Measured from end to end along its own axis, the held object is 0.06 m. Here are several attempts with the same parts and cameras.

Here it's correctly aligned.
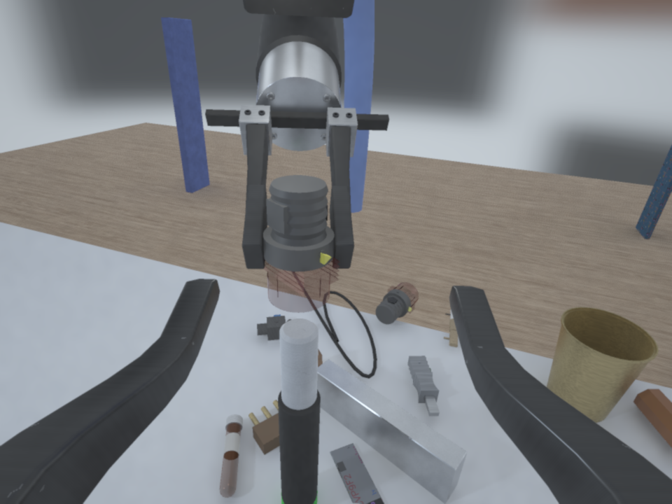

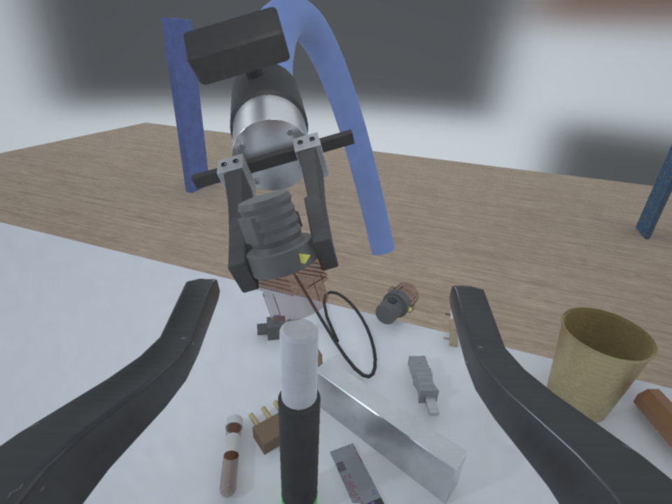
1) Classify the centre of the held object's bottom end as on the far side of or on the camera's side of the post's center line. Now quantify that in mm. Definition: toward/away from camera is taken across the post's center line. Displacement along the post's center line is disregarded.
0.2 mm to the camera's side
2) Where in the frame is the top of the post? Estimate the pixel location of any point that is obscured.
(299,328)

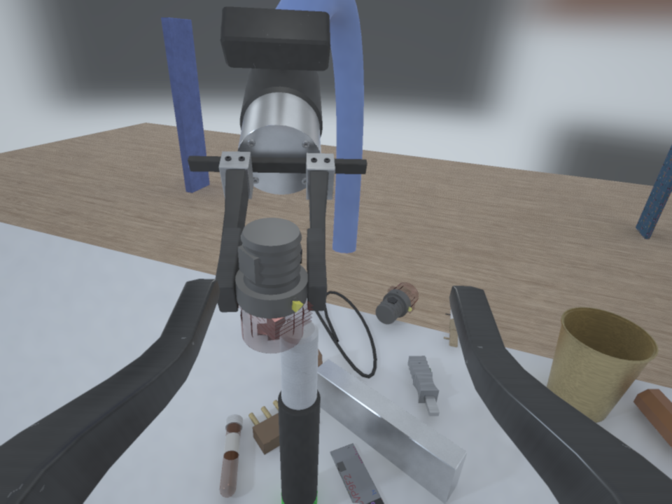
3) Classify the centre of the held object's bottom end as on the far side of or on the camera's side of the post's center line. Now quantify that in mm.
6.8 mm to the camera's side
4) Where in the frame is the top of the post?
(299,328)

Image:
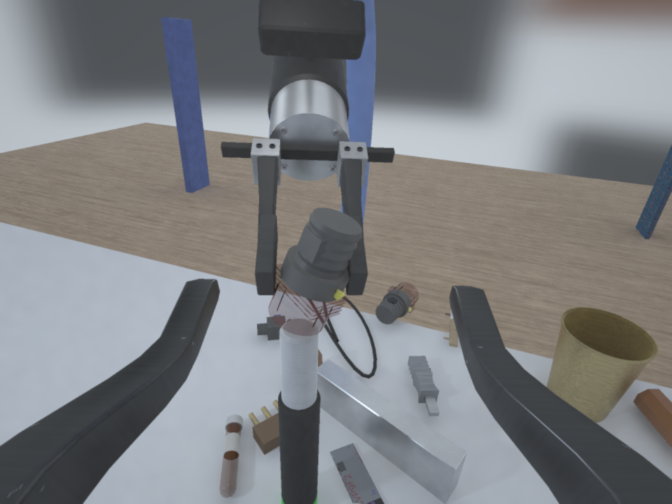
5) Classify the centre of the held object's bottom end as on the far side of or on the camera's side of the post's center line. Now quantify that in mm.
1.6 mm to the far side
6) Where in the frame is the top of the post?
(299,328)

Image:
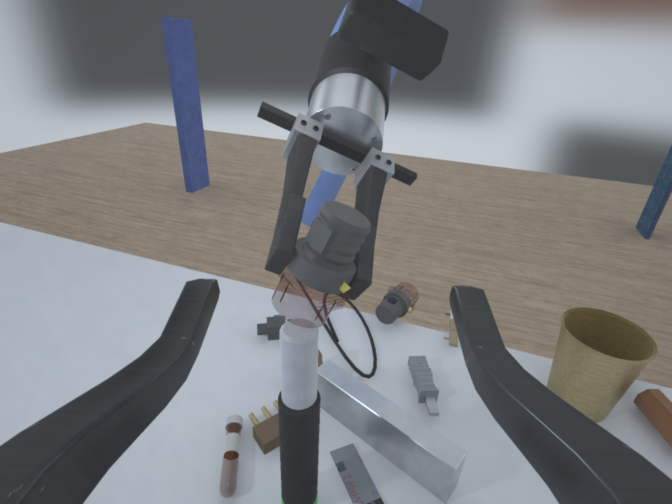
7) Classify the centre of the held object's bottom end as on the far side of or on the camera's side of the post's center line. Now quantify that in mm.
3.6 mm to the far side
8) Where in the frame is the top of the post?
(299,328)

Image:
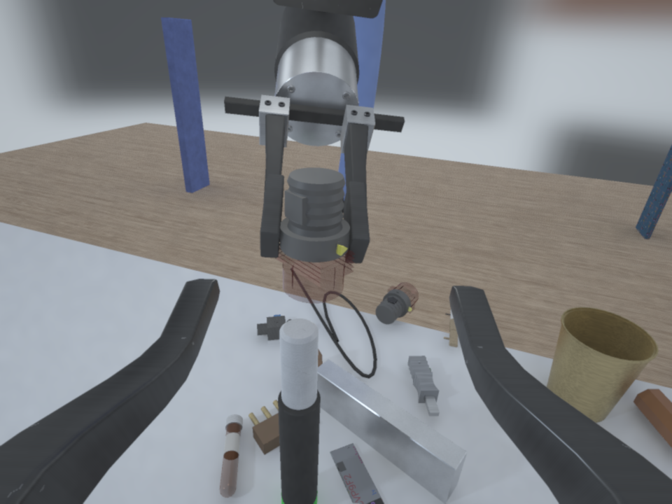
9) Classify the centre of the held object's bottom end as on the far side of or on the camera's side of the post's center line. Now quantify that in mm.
3.7 mm to the far side
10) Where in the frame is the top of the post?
(299,328)

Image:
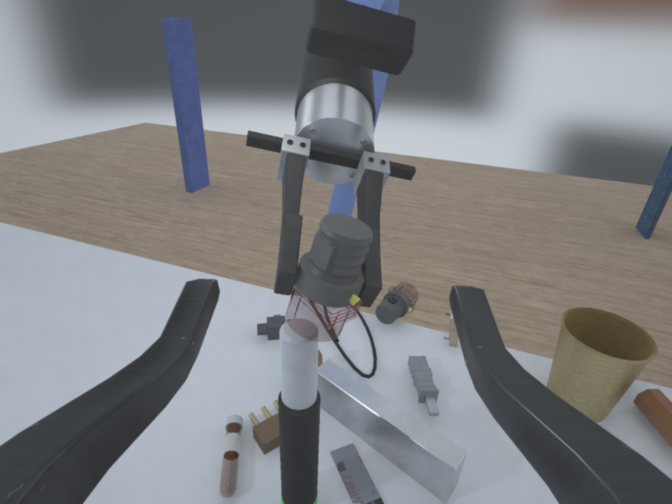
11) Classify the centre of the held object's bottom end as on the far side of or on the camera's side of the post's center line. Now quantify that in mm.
0.6 mm to the far side
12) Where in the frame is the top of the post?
(299,328)

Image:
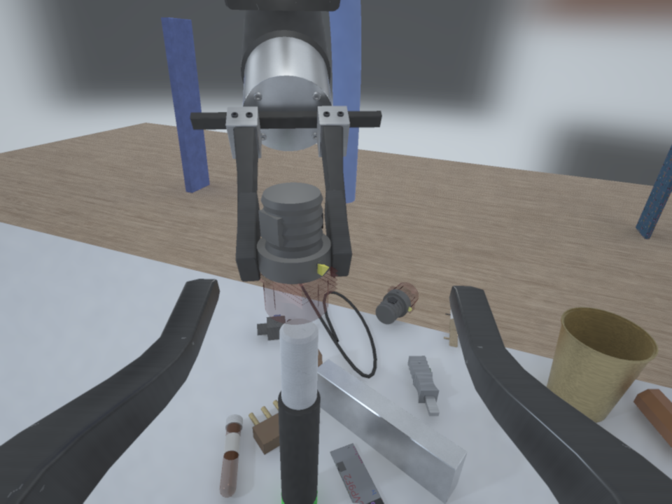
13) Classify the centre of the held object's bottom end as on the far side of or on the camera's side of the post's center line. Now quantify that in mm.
7.2 mm to the camera's side
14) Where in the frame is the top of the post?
(299,328)
